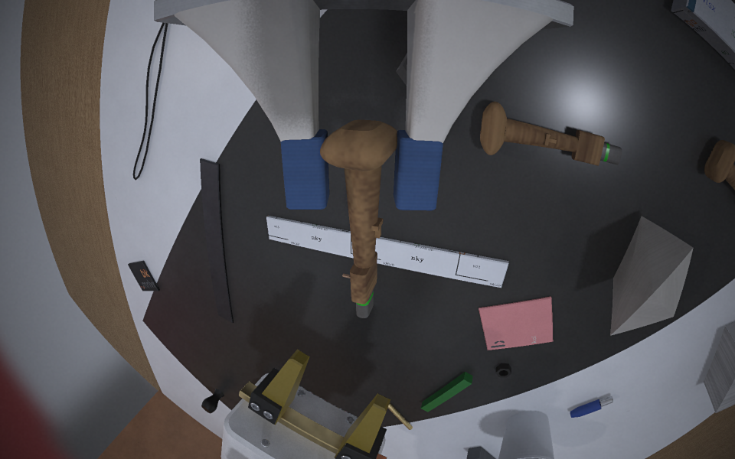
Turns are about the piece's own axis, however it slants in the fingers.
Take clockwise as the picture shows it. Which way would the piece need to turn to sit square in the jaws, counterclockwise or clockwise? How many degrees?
counterclockwise, 20°
